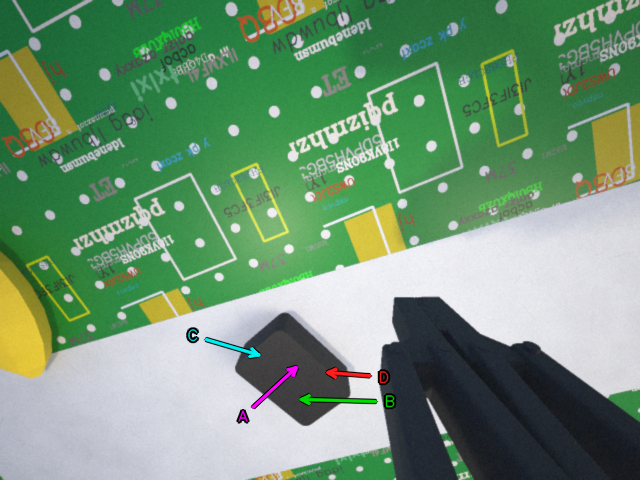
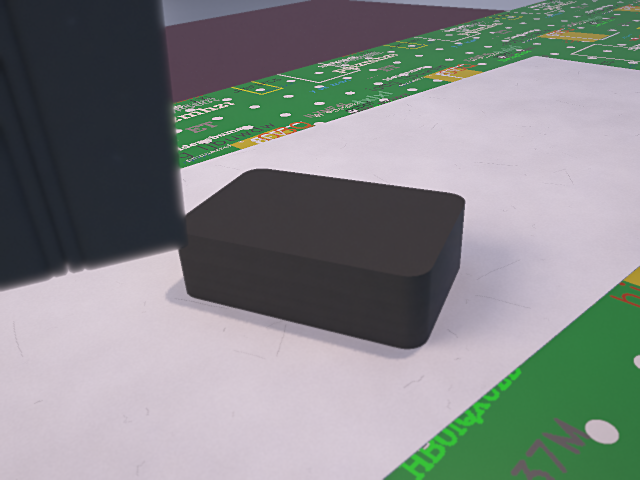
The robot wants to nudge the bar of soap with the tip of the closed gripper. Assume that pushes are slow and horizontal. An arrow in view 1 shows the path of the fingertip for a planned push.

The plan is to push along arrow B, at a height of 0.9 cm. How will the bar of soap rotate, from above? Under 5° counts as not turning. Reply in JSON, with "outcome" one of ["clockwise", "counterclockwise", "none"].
{"outcome": "clockwise"}
